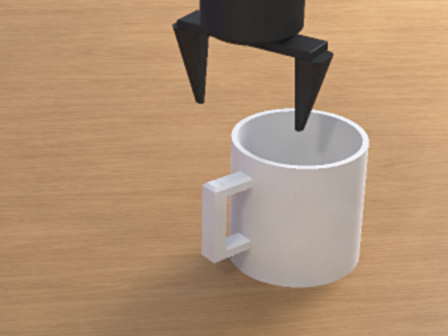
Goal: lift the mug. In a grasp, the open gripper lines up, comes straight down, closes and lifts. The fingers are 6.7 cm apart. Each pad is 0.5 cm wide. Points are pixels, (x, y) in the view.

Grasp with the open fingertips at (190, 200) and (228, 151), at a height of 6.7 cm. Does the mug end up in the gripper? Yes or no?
No
